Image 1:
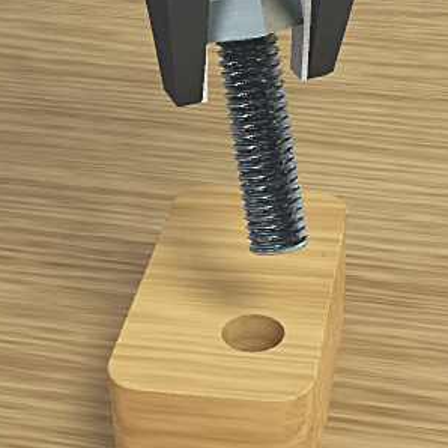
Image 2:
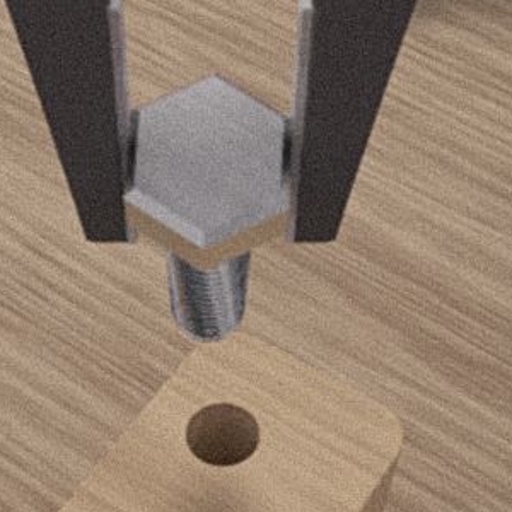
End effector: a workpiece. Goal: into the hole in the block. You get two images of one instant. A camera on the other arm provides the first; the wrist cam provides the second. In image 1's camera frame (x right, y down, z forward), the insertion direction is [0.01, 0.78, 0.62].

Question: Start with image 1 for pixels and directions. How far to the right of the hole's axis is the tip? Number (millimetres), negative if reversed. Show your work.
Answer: Tip at (279, 246), hole at (253, 332)
Gap along the axis ≈ 24.9 mm
Pushed straight in, it lands at (280, 349)
Its miss has a component of 26.7 px to the right
Scale that way ≈ 4.84 px/mm
Offset = 26.7 / 4.84 = 5.5 mm
Answer: 5.5
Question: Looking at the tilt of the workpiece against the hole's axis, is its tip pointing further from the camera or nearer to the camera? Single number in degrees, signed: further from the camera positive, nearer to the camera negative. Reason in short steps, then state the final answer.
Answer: If it were straight, the workpiece would be seen about 57° from end-on
It's seen about 75° from end-on
Its rear end leans 75 - 57 = 18° further from the camera, so its tip points nearer to the camera
Answer: -18
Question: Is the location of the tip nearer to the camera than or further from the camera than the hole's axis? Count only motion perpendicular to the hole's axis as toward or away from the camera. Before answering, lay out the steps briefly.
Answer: Image 1: tip at (279, 246), hole at (253, 332)
Image 2: tip at (207, 307), hole at (222, 434)
Let g be the gap along the axis, d the offset away from image 1's camera, and s the offset to the right in image 1
s ≈ 5.5 mm
In image 1 it looks 16.4 mm out along the axis: 0.8 g + 0.6 d - 0.01 s = 16.4
In image 2 it looks 19.9 mm out along the axis: 0.54 g - 0.77 d + 0.34 s = 19.9
Solving: g = 25.0 mm, d = -5.9 mm
Answer: Nearer
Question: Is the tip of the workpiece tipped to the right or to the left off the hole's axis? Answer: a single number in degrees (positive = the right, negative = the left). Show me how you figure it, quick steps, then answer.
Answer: Tip at (279, 246)
30 mm back along its center line: (254, 90)
If it were straight, that would be at (278, 103)
The difference has a component of 23.6 px to the left
At about 5.55 px/mm, that's 23.6 / 5.55 = 4.3 mm
Its rear end leans asin(4.3 / 30) = 8° that way, so its tip points to the right
Answer: 8
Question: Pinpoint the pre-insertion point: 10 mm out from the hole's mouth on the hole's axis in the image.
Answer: (252, 293)
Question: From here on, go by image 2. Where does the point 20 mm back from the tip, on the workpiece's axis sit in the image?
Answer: (208, 255)
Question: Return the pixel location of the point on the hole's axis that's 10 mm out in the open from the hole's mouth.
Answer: (223, 401)
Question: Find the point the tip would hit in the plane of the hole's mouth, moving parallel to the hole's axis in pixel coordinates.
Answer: (208, 398)
